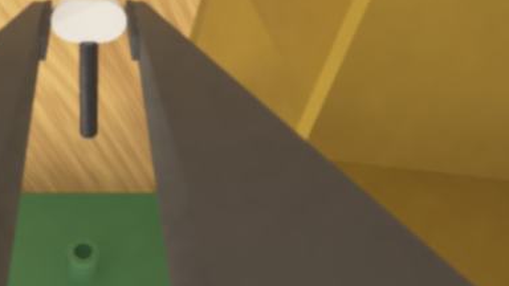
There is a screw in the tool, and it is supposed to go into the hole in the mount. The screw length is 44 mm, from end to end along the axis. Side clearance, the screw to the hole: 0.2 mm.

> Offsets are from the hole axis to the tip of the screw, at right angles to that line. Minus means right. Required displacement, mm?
1.7 mm
